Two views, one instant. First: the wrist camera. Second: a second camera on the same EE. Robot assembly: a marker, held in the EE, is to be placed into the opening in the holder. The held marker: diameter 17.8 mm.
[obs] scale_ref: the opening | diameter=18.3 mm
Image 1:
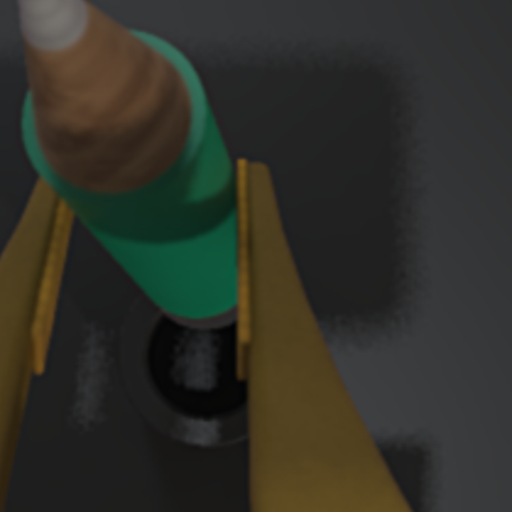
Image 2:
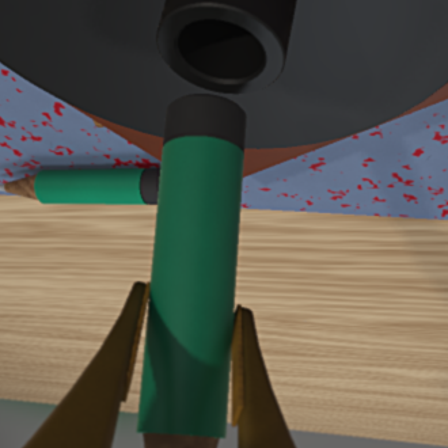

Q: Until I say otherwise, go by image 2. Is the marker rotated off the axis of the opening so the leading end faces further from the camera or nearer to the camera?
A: Nearer
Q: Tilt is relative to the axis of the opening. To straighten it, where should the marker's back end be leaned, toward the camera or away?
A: It should be leaned toward the camera.
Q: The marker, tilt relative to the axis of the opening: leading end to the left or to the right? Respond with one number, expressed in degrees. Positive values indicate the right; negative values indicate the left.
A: -8
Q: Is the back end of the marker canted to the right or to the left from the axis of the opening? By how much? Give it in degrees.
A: Right, 8 degrees
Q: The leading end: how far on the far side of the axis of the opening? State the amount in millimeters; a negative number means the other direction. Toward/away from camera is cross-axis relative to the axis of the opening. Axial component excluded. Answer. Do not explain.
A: 12.0
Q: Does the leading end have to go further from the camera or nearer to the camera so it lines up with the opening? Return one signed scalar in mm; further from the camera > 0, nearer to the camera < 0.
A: -12.0
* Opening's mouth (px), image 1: (208, 353)
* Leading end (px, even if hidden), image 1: (207, 270)
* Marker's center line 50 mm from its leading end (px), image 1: (149, 174)
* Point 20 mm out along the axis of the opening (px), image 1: (209, 349)
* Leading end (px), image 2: (206, 111)
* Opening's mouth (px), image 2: (220, 53)
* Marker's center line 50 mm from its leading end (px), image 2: (189, 335)
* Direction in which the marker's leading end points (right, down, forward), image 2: [0.06, -0.97, 0.23]
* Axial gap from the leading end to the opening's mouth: 6.3 mm
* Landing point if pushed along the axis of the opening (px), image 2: (212, 87)
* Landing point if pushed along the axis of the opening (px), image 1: (206, 273)
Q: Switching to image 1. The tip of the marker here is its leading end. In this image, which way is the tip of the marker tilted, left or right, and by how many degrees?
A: Right, 8 degrees
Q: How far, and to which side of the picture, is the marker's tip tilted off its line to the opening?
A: 8° to the right
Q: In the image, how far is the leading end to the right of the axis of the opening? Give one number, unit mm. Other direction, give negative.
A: -0.2
